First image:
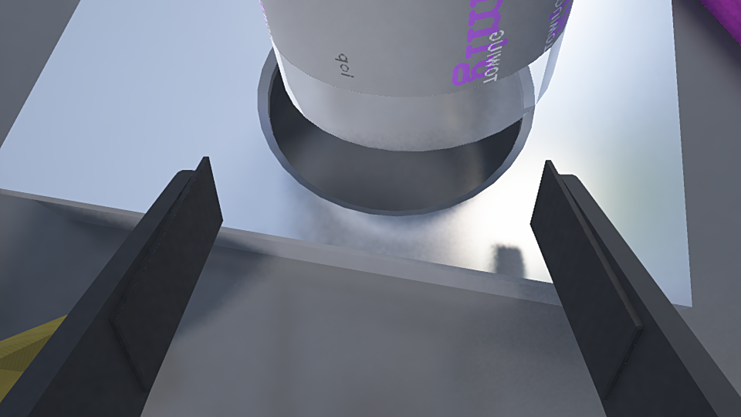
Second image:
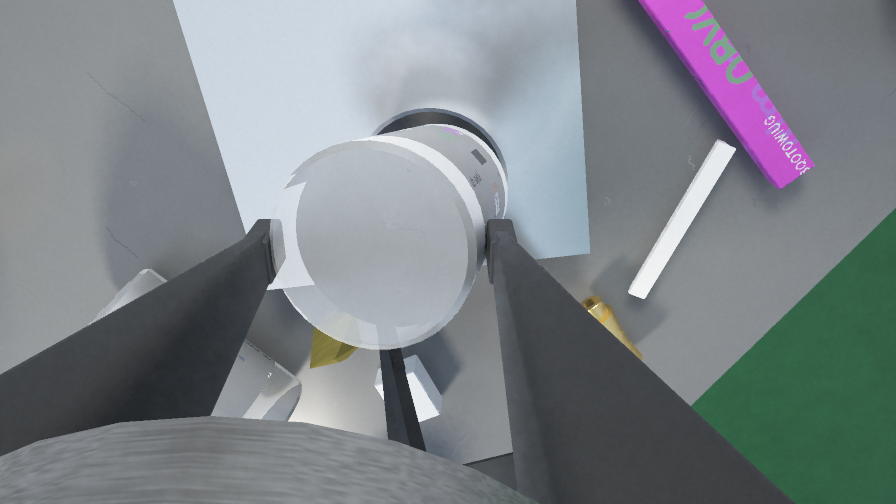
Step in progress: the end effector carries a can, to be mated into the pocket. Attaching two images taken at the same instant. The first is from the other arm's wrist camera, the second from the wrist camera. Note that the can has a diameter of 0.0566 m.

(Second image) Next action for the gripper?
Swing the can's back end 10 degrees right and 10 degrees to the far side, pivoting on its leading end. Move the can 4.0 mm left. Then slide it straight in.
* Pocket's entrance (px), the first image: (395, 87)
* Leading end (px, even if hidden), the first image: (414, 59)
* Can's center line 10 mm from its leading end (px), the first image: (414, 17)
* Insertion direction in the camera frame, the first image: [0.02, 0.38, 0.92]
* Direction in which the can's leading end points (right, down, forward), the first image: [0.08, 0.58, 0.81]
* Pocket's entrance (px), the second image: (431, 184)
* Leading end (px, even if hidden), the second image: (439, 193)
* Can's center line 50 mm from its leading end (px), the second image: (410, 216)
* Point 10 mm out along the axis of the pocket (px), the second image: (429, 192)
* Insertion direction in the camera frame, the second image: [0.04, -0.43, 0.90]
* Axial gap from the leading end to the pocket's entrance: 11.4 mm
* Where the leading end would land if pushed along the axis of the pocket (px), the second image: (440, 184)
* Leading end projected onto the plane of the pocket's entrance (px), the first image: (411, 91)
